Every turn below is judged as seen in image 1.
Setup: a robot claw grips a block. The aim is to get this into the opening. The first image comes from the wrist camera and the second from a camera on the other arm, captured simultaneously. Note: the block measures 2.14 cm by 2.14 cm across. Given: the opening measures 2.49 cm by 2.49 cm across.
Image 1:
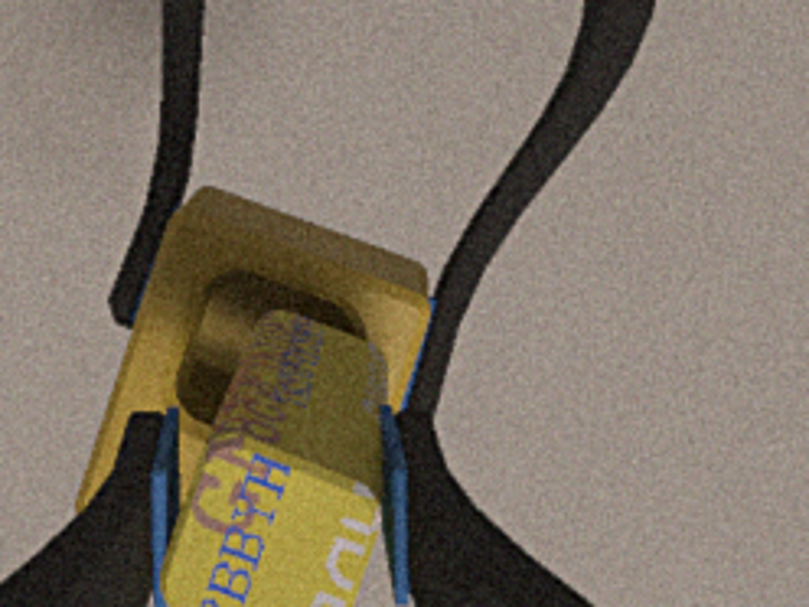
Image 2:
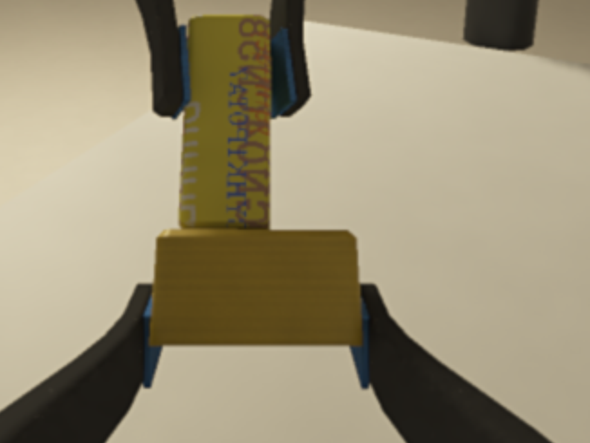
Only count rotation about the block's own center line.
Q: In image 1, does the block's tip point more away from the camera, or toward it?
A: away

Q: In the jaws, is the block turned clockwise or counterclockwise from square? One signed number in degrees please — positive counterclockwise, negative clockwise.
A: -20

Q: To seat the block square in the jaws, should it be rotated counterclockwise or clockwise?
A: counterclockwise
